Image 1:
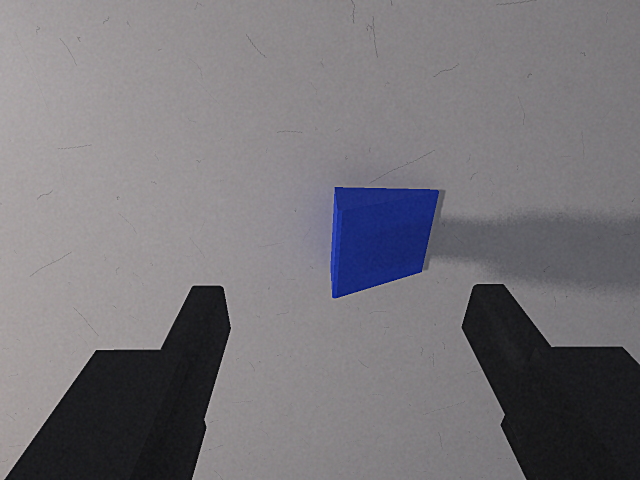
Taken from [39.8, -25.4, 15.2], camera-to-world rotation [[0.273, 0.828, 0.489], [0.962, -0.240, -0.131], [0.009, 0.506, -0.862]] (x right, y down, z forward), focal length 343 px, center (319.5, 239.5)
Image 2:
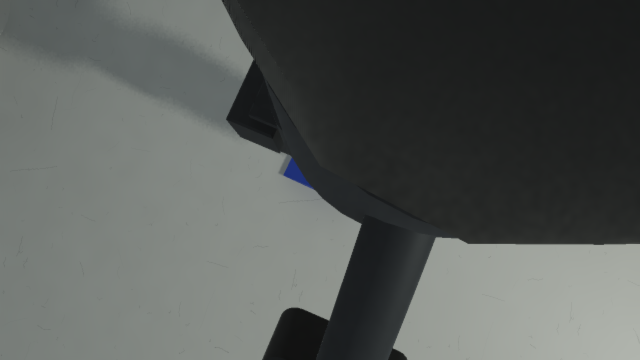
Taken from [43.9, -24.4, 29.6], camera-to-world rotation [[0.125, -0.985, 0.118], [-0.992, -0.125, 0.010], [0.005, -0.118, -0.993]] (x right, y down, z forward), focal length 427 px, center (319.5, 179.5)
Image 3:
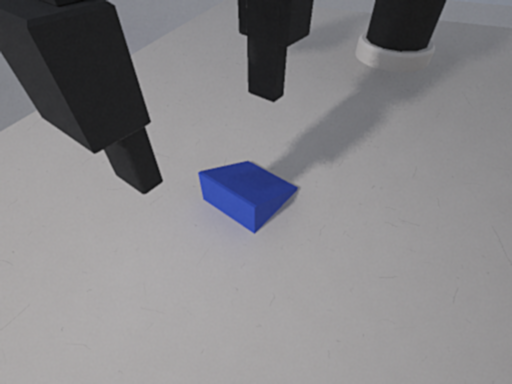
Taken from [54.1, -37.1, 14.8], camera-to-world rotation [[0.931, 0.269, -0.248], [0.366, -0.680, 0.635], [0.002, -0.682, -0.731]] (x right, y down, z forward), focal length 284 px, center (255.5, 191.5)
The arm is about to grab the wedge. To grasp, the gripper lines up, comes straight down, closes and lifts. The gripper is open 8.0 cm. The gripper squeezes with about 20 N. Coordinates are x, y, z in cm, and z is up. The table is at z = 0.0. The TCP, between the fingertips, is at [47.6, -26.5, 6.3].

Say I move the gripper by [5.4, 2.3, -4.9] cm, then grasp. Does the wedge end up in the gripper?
No.

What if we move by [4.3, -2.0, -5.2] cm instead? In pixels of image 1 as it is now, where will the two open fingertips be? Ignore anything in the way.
[248, 308] and [396, 307]

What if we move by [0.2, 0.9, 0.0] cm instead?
[256, 304] and [493, 303]

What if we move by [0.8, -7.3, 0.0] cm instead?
[58, 363] and [270, 361]

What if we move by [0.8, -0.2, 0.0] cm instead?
[233, 324] and [461, 323]

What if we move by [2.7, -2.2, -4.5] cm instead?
[229, 294] and [390, 293]

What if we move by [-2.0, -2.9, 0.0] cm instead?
[118, 280] and [367, 279]
